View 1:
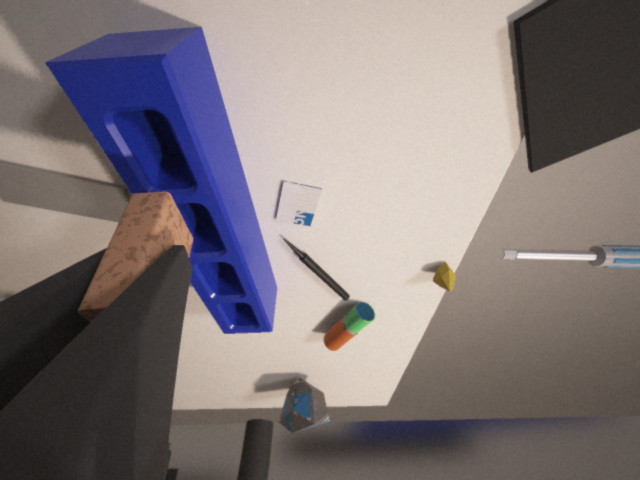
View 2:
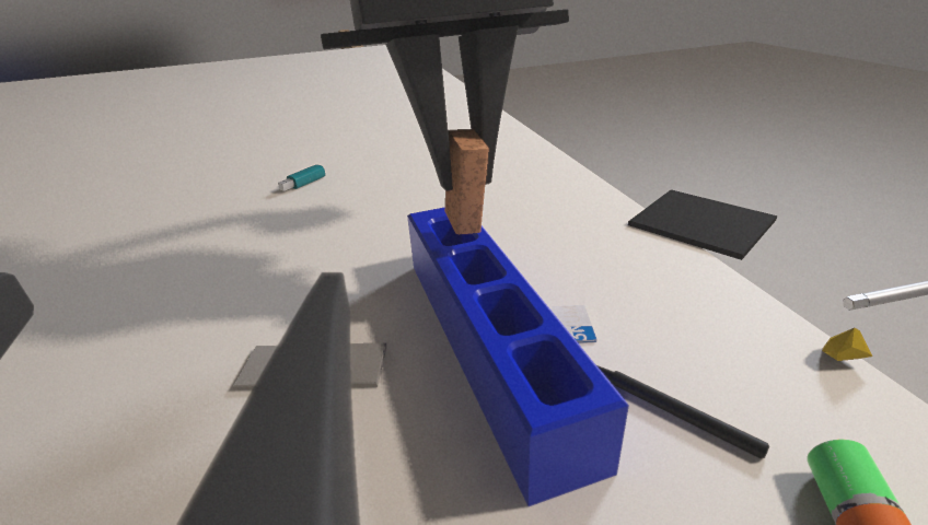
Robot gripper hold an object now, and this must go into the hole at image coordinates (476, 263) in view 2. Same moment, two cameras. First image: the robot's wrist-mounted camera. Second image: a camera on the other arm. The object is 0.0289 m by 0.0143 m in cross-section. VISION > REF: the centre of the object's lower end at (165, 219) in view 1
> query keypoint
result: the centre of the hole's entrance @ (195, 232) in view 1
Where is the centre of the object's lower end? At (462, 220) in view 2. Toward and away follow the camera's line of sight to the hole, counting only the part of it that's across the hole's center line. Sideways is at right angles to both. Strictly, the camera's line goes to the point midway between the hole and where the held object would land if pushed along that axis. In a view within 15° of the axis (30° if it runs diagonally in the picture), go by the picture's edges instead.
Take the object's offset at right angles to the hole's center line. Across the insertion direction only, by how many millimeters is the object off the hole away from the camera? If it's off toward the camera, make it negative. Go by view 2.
+21.8 mm

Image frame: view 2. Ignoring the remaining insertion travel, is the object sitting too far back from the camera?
Yes.

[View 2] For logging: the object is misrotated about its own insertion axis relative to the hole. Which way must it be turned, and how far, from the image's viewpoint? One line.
counterclockwise 3 degrees

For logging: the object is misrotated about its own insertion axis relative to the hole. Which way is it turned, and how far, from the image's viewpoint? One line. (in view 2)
clockwise 3 degrees

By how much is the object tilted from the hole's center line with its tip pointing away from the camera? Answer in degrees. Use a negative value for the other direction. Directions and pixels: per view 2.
2

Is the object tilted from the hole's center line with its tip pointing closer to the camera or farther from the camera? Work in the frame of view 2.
Farther

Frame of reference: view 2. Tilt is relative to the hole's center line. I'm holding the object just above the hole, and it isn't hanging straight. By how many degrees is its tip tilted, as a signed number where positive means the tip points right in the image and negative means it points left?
-7°

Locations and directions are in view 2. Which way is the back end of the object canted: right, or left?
It's canted right.
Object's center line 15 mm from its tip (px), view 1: (156, 247)
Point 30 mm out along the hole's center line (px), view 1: (175, 281)
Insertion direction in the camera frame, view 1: [-0.01, -0.72, 0.69]
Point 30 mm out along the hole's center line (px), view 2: (473, 213)
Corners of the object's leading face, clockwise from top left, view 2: (443, 209), (467, 208), (481, 232), (456, 234)
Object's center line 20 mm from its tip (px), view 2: (464, 188)
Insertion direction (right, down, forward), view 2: [0.05, 0.85, 0.53]
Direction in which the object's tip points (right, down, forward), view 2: [-0.06, 0.83, 0.55]
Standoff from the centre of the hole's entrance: 15.0 mm
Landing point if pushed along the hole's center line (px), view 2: (463, 244)
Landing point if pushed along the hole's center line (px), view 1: (177, 196)

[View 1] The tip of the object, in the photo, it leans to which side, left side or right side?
left

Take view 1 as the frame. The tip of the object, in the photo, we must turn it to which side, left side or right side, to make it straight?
right
